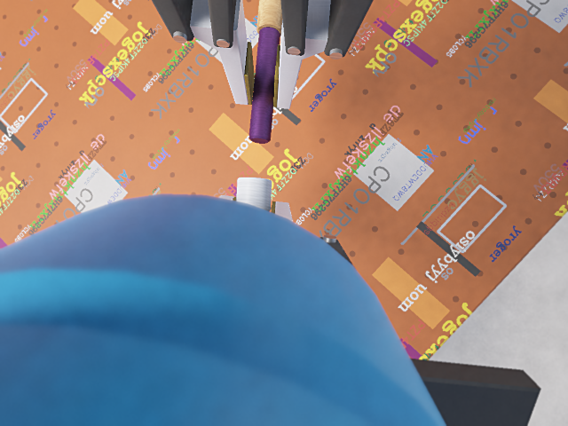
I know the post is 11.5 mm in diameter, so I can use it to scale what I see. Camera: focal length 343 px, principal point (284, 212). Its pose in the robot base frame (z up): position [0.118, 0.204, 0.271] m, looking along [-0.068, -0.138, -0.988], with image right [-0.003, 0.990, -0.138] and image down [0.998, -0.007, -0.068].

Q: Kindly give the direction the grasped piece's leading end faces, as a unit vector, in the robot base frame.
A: [-1.00, 0.06, 0.03]
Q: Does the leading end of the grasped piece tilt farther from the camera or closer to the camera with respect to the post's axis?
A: closer
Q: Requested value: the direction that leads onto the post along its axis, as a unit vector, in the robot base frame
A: [-1.00, 0.08, -0.04]
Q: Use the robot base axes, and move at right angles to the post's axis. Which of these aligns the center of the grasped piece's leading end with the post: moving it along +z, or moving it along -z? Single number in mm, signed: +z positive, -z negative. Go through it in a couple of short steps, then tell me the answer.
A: Move right ≈ 0.4 mm, along [0.09, 0.97, -0.23]
Move farther from the camera ≈ 2.0 mm, along [0.02, -0.24, -0.97]
z: 0.4 × -0.23 + 2.0 × -0.97 = -2.0 mm
Final answer: -2.0
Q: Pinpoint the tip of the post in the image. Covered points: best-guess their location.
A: (259, 141)
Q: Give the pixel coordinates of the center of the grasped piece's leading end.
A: (254, 179)
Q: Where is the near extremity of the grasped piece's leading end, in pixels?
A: (255, 177)
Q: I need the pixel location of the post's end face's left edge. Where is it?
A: (250, 139)
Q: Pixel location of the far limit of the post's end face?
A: (259, 143)
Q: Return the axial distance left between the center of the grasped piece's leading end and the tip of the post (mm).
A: 21.0 mm
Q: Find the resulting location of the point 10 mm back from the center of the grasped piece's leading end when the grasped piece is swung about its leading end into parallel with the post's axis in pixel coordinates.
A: (253, 199)
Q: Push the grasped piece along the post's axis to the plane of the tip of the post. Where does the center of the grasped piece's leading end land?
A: (258, 139)
